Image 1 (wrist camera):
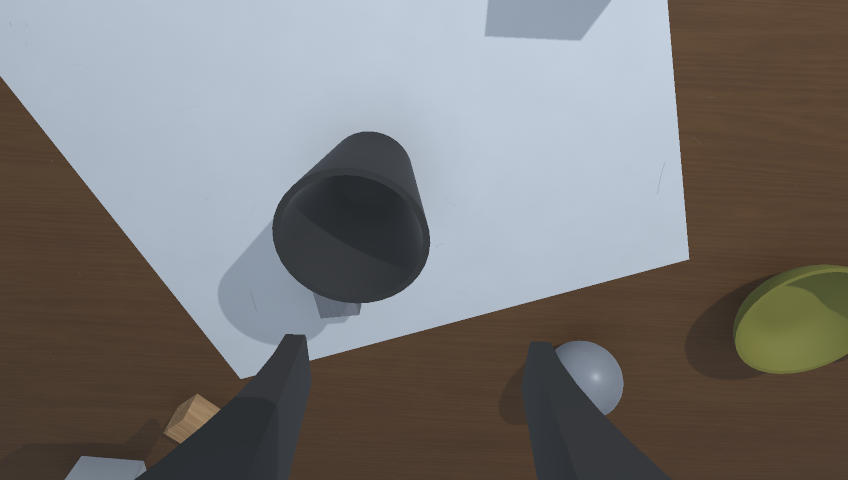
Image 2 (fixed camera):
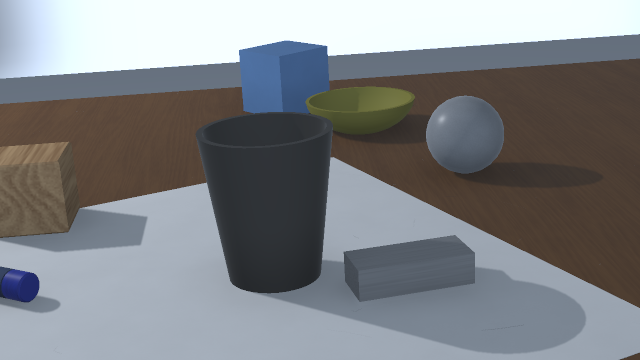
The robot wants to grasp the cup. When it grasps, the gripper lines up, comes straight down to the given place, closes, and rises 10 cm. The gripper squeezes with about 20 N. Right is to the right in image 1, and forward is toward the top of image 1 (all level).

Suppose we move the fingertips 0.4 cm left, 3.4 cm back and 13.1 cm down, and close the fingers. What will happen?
It's held firmly, and lifts cleanly.
